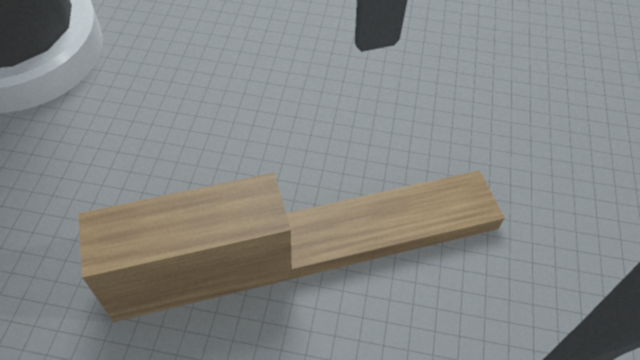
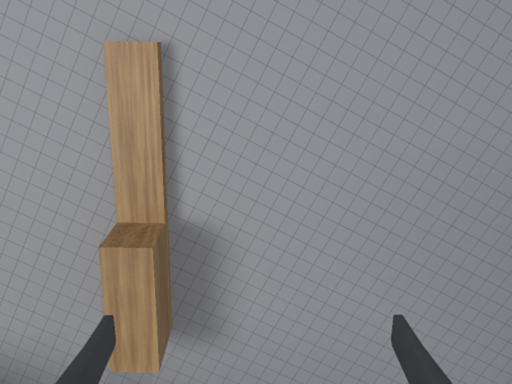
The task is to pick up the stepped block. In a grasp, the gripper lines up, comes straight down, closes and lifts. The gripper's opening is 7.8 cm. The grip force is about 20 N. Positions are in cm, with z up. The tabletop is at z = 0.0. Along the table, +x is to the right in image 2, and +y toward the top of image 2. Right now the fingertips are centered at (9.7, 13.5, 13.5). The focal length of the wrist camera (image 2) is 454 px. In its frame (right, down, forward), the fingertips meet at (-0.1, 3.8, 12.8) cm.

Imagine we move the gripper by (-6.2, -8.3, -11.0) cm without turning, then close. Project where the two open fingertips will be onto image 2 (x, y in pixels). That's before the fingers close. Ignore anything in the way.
(76, 337) and (213, 336)

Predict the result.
It's held firmly, and lifts cleanly.
